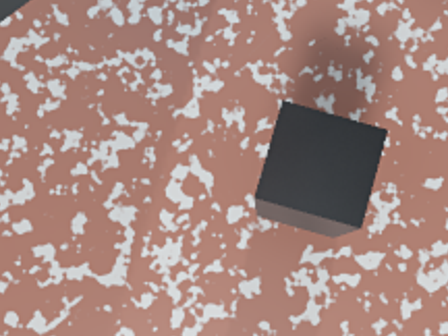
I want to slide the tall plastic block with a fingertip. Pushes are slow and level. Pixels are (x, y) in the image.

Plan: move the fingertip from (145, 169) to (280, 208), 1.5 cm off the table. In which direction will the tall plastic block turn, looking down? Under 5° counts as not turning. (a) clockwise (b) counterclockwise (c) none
b

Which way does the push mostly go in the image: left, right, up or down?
right
